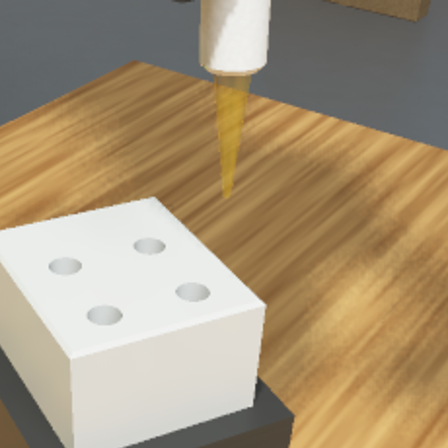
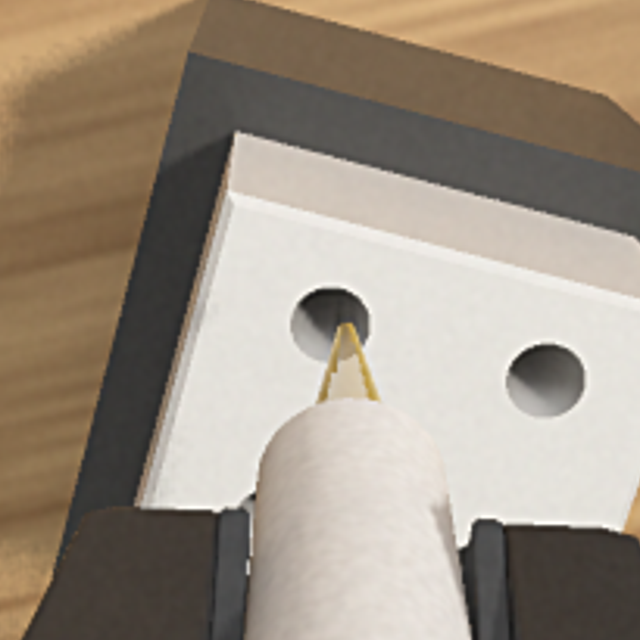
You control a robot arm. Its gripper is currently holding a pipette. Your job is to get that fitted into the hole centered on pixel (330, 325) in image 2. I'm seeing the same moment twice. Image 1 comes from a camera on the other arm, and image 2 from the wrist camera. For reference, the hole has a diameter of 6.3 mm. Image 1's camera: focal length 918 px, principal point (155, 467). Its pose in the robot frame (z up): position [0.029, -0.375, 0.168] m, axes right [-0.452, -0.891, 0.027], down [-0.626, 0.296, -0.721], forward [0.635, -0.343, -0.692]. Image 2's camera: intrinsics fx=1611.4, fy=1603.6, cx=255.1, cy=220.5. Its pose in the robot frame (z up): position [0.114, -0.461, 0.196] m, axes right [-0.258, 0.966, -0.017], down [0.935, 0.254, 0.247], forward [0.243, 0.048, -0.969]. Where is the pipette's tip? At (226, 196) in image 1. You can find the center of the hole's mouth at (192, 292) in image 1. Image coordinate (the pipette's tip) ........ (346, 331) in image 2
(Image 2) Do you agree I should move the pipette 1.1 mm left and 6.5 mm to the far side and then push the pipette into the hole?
No. Tilt the pipette's tail end 4° to the near side, pivoting on its tip. Then make that move, and guide it straight in.
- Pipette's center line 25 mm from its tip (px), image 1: (234, 29)
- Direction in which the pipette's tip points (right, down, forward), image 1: [0.01, 0.77, 0.64]
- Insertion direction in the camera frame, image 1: [-0.03, 0.72, 0.69]
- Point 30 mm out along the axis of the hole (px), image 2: (344, 479)
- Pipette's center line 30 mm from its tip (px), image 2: (354, 578)
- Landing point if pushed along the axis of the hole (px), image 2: (335, 244)
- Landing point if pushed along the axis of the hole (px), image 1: (217, 308)
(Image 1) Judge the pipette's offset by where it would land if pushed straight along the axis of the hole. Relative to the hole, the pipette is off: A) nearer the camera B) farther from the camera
A
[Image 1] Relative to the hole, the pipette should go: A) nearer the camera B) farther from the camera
B
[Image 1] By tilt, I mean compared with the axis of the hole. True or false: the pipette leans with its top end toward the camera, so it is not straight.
False
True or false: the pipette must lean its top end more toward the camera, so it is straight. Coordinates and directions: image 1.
True
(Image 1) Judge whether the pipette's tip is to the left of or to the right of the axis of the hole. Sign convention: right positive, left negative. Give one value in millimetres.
+4.5
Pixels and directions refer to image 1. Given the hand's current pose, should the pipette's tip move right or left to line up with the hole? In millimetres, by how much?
Left, 4.5 mm
